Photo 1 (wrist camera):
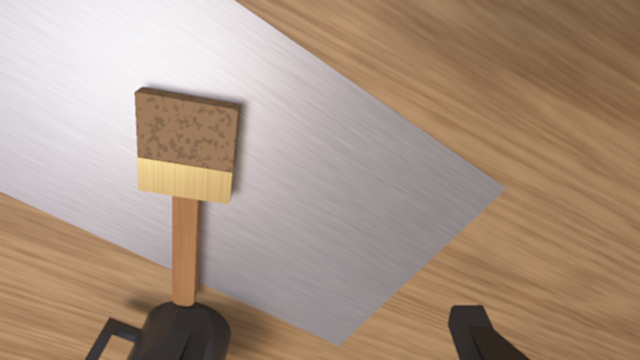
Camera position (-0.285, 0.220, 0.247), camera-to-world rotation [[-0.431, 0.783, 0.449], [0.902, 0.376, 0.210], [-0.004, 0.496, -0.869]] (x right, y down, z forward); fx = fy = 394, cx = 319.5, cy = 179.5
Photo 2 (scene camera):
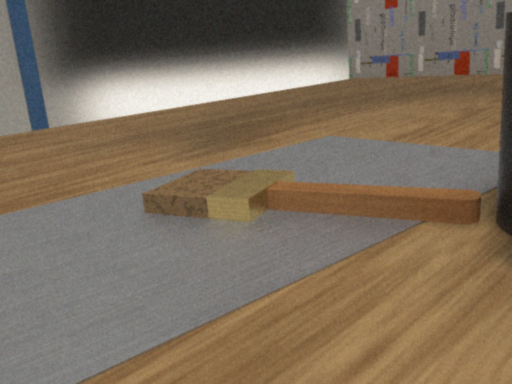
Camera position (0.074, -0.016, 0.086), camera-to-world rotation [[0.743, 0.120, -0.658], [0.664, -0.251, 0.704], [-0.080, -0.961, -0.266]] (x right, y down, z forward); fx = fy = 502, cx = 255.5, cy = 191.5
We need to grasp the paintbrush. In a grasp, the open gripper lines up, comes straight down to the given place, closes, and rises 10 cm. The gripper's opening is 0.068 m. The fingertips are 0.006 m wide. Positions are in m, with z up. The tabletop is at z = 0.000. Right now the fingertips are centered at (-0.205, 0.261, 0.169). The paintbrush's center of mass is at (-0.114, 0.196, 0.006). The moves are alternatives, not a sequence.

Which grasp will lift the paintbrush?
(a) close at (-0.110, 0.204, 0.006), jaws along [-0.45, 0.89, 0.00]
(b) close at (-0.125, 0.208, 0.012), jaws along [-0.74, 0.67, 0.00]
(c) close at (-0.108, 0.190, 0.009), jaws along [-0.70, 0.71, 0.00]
(a)
